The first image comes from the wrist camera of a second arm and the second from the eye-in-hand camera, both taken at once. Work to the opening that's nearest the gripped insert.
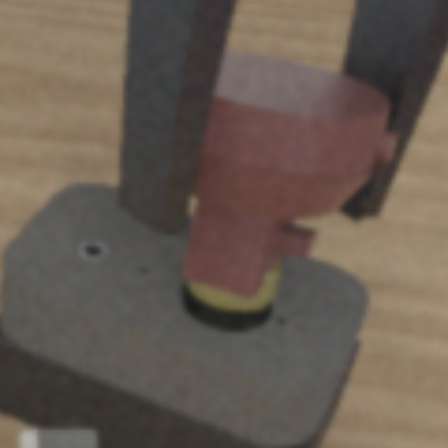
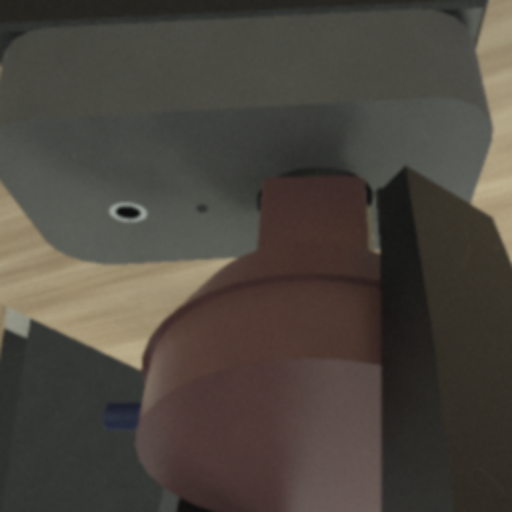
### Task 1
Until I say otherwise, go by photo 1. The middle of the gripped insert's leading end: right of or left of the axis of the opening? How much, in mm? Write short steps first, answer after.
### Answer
Leading end at (228,292), opening at (226,301)
Gap along the axis ≈ 2.6 mm
Pushed straight in, it lands at (226,301)
Its miss has a component of 0.1 px right
Scale that way ≈ 4.26 px/mm
Offset = 0.1 / 4.26 = 0.0 mm
Answer: 0.0 mm

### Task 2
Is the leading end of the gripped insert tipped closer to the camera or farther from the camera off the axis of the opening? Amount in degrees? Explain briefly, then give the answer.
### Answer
Leading end at (228,292)
30 mm back along its center line: (256,169)
If it were straight, that would be at (253,185)
The difference has a component of 20.5 px farther from the camera
At about 2.57 px/mm, that's 20.5 / 2.57 = 8.0 mm
Its tail end leans asin(8.0 / 30) = 15° that way, so its leading end points closer to the camera
Answer: closer, 15°
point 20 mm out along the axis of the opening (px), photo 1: (242,232)
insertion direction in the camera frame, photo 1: [-0.10, 0.69, 0.72]
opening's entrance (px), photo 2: (315,201)
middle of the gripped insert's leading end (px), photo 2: (316,213)
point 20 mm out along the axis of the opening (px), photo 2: (321,297)
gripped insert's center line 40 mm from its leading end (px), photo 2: (313,399)
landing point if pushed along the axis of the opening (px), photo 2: (315,201)
